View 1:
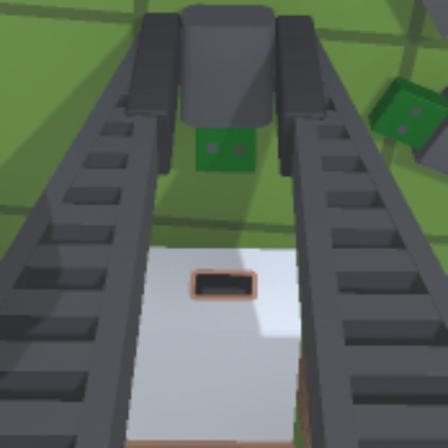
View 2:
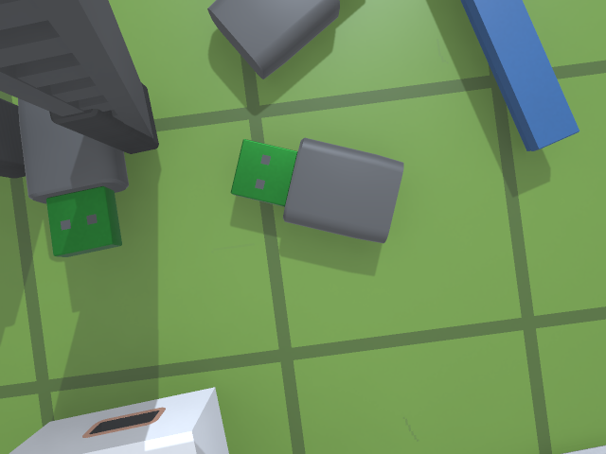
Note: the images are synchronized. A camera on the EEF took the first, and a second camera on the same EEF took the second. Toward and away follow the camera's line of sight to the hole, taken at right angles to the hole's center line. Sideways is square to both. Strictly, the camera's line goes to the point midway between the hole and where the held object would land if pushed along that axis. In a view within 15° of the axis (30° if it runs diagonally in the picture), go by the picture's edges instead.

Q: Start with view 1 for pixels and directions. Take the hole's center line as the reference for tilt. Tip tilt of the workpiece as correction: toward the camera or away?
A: As correction, the tip should be tilted 7.4° away from the camera.
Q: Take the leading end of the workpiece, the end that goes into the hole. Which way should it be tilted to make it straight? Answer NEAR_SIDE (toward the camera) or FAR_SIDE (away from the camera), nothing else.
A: FAR_SIDE
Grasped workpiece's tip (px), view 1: (225,165)
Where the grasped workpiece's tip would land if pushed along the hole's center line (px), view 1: (223,285)
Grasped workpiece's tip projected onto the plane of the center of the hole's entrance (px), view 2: (124,422)
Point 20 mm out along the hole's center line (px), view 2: (105,325)
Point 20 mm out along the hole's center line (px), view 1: (225,219)
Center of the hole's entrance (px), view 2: (125,422)
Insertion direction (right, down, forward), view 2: [0.20, 0.98, 0.00]
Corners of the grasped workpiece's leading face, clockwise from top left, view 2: (52,256), (112,244), (123,245), (66,257)
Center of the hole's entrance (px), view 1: (223,285)
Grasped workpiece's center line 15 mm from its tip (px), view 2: (78,179)
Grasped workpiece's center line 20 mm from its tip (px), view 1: (227,79)
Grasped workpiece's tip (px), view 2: (88,251)
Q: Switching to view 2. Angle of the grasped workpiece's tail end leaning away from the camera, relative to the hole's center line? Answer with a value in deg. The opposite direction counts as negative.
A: +6.6
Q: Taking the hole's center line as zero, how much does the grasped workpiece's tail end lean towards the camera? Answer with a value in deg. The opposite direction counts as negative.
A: -6.6
